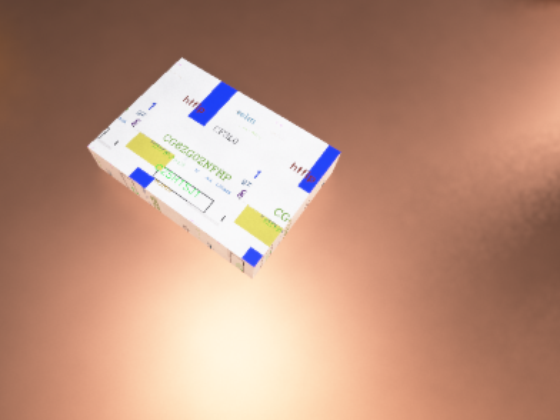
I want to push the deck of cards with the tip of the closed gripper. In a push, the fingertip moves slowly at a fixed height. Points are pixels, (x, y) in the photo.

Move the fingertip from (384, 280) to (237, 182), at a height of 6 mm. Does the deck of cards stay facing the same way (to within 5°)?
Yes.
